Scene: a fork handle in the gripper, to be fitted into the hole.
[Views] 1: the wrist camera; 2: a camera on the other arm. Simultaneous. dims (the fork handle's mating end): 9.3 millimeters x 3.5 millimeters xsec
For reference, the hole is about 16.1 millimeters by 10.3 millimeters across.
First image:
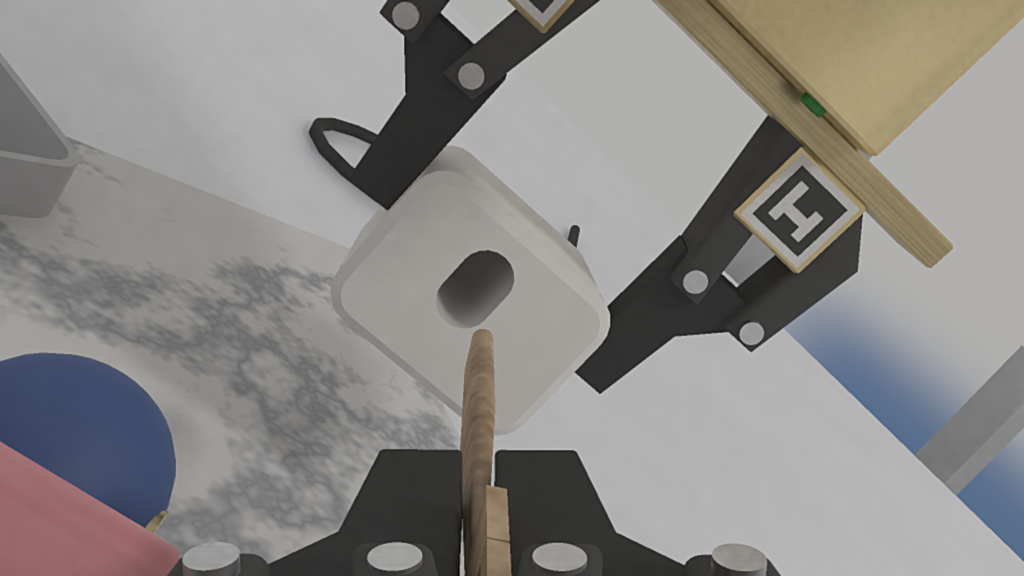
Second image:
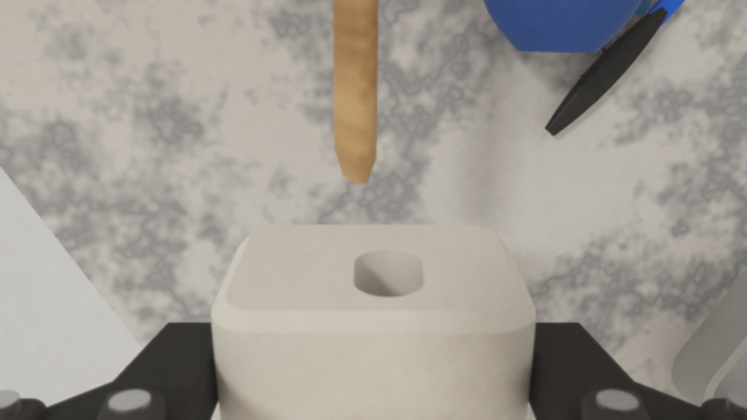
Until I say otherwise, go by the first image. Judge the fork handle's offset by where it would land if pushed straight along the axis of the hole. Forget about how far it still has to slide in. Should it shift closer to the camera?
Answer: Yes

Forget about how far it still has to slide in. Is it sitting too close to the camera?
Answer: No

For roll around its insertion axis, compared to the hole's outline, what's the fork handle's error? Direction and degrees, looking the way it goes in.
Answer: Counterclockwise 29°

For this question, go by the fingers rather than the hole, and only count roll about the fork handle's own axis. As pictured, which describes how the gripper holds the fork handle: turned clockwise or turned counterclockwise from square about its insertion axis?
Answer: It's held turned clockwise from square.

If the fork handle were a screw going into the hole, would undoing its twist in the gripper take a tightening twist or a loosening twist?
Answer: It would take a loosening twist of 12 degrees.

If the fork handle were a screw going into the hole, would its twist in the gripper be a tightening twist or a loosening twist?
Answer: It would be a tightening twist of 12 degrees.
